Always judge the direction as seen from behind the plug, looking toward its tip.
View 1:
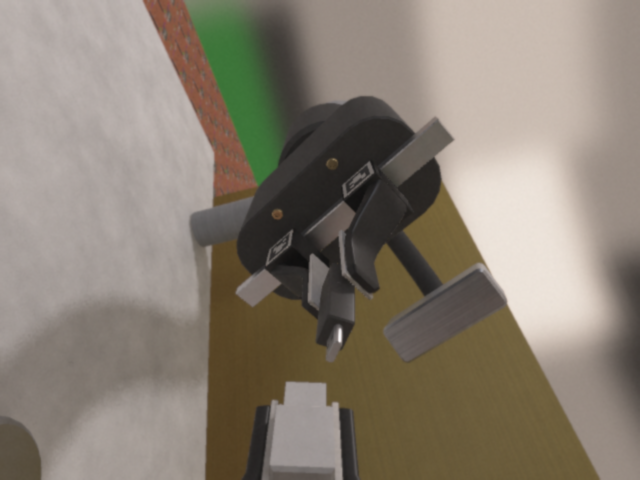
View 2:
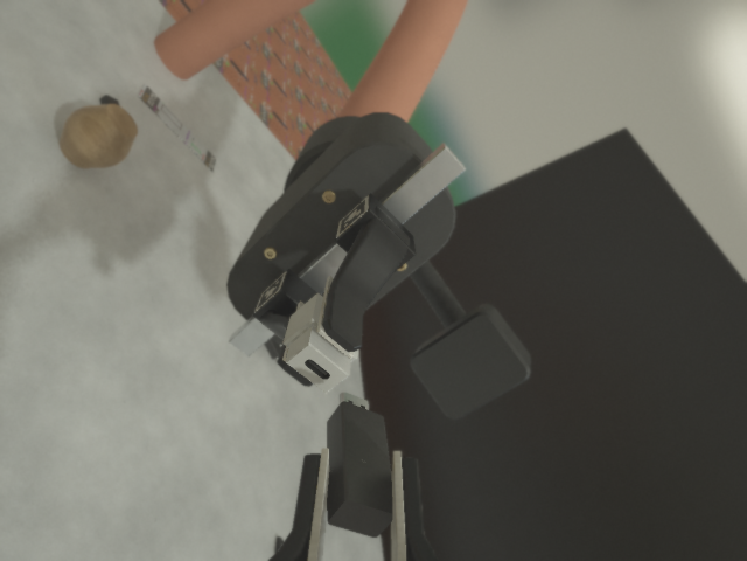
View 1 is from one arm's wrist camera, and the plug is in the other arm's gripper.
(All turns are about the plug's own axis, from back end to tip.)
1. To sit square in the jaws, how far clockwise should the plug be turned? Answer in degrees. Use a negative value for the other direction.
-29
